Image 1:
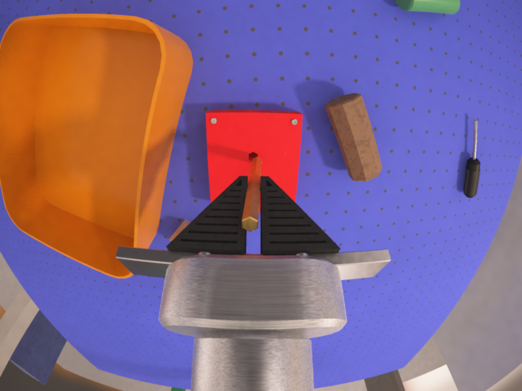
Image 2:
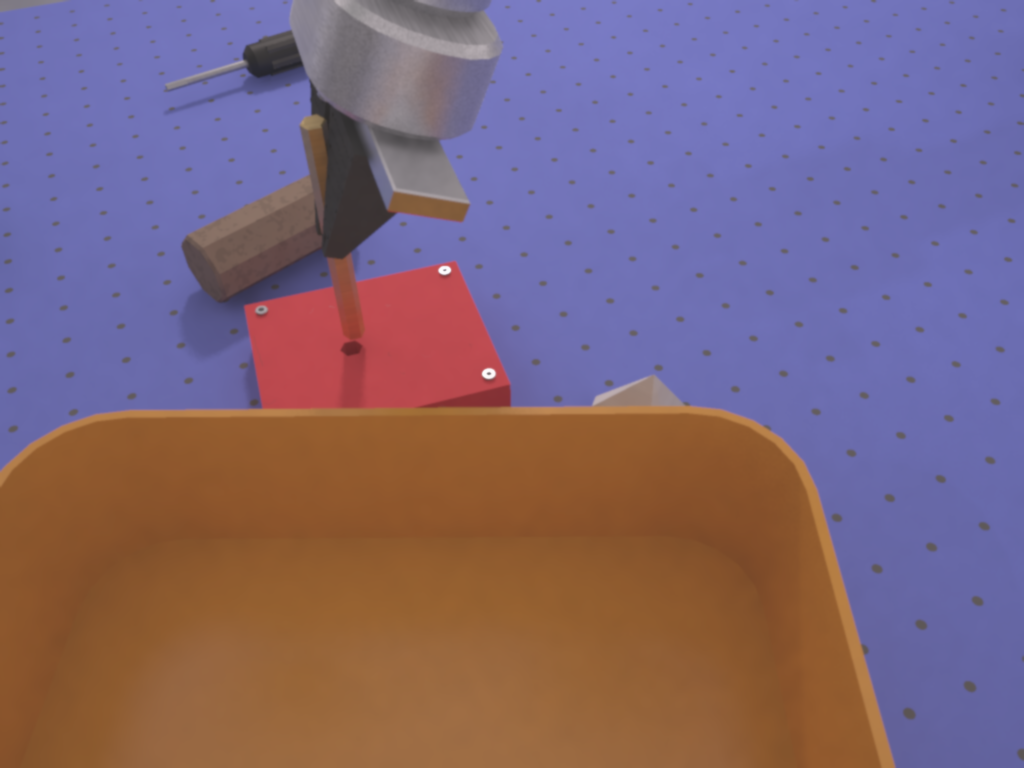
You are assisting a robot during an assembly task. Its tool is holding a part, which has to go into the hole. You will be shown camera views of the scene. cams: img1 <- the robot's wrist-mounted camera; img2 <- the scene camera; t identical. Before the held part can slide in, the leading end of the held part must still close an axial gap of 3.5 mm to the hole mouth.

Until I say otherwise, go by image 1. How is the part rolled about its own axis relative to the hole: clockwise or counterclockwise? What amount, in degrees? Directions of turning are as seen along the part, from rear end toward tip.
0°
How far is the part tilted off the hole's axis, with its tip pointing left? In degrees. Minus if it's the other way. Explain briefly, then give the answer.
Tip at x=257, y=161
50 mm back along its center line: x=253, y=191
If it were straight, that would be at x=257, y=192
The difference has a component of 4.1 px left
At about 1.99 px/mm, that's 4.1 / 1.99 = 2.1 mm
Its rear end leans asin(2.1 / 50) = 2° that way, so its tip points right
Answer: -2
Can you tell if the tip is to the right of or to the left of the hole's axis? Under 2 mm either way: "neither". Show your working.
Tip at x=257, y=161, hole at x=253, y=156
Gap along the axis ≈ 3.5 mm
Pushed straight in, it lands at x=257, y=159
Its miss has a component of 4.0 px right
Scale that way ≈ 1.41 px/mm
Offset = 4.0 / 1.41 = 2.8 mm
Answer: right
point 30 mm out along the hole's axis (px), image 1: x=252, y=171
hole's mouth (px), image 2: x=351, y=348
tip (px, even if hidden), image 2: x=354, y=333
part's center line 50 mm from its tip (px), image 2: x=330, y=212
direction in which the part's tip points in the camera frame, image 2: [0.01, 0.66, 0.75]
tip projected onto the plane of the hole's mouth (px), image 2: x=355, y=341
